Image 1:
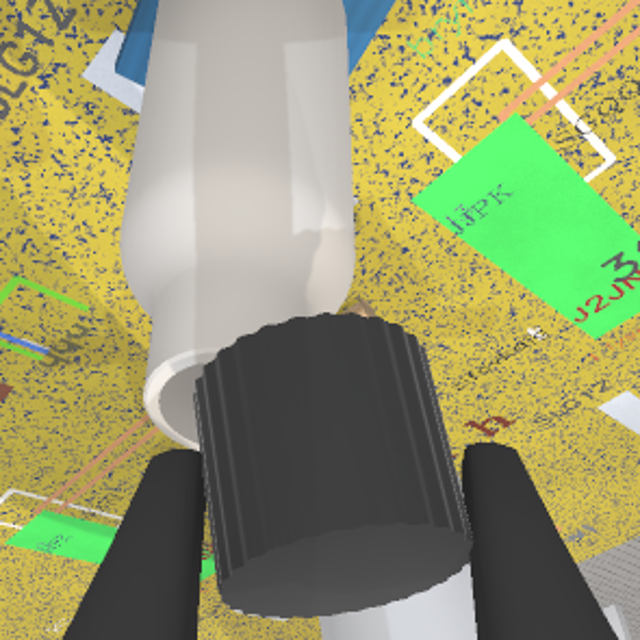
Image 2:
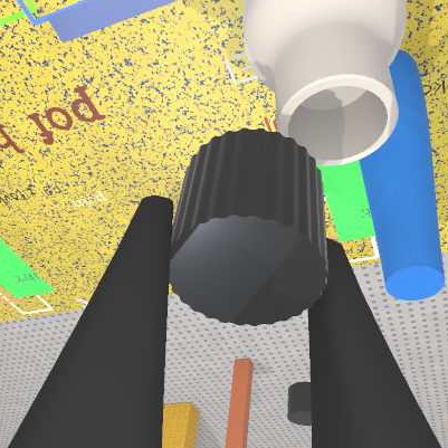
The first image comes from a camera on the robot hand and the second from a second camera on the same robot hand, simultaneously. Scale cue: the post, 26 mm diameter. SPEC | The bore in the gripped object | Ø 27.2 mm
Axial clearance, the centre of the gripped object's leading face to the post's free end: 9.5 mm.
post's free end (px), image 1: (229, 408)
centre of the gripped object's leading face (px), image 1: (311, 386)
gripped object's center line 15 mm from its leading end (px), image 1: (331, 489)
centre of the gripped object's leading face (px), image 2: (253, 188)
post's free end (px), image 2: (337, 126)
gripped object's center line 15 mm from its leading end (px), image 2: (249, 234)
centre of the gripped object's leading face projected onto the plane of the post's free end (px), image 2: (252, 157)
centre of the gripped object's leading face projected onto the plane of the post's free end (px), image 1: (311, 333)
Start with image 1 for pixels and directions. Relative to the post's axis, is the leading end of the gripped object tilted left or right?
left
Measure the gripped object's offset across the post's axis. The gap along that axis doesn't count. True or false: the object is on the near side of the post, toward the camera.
True
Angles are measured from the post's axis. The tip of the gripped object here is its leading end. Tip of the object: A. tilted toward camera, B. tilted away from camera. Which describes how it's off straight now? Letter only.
A
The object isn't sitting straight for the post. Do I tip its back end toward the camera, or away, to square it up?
Toward
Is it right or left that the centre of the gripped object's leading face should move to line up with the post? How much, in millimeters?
left, 11 mm
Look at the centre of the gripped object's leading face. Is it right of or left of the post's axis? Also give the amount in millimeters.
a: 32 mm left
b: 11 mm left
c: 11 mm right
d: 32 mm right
c
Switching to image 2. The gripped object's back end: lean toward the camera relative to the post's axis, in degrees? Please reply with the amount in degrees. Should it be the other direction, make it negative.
12
